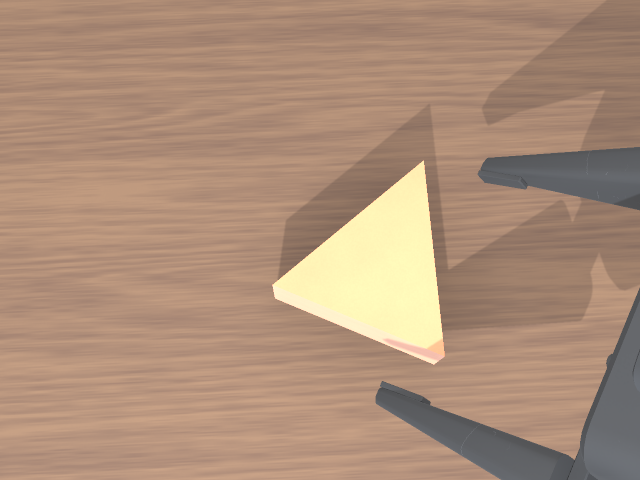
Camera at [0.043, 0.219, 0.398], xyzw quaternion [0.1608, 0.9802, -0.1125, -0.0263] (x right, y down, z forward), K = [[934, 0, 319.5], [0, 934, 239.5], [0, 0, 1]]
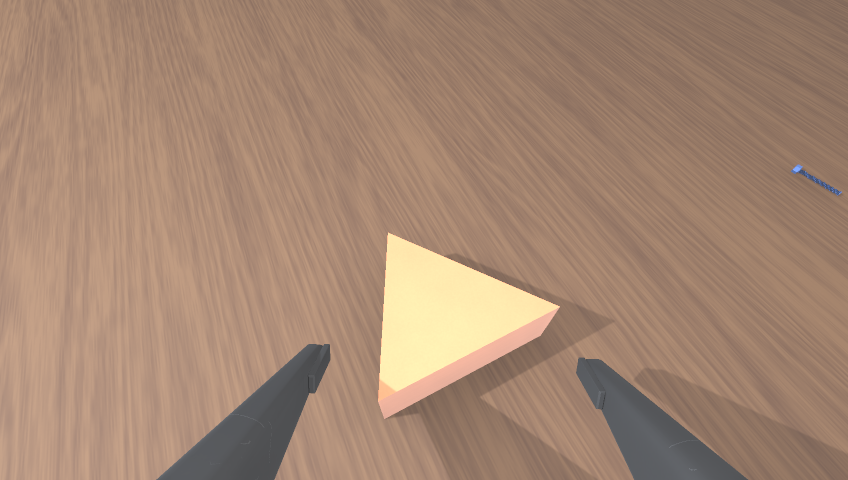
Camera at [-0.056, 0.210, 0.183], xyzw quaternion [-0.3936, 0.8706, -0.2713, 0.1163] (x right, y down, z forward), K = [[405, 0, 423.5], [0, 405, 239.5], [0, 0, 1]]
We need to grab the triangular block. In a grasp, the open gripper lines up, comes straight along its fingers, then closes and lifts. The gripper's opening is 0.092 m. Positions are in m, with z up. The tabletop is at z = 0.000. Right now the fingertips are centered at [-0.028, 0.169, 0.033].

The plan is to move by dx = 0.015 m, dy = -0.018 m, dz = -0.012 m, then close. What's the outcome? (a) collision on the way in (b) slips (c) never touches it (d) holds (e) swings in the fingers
d

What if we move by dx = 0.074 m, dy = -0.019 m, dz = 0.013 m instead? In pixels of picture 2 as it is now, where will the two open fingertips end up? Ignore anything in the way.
[266, 191] and [474, 201]

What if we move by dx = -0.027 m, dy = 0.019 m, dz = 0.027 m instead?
[310, 436] and [646, 455]

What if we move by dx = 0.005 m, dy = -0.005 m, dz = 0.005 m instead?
[332, 327] and [578, 339]

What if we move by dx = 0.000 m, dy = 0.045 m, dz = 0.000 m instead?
[217, 439] and [493, 455]

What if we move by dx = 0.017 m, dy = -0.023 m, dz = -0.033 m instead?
[363, 317] and [554, 326]
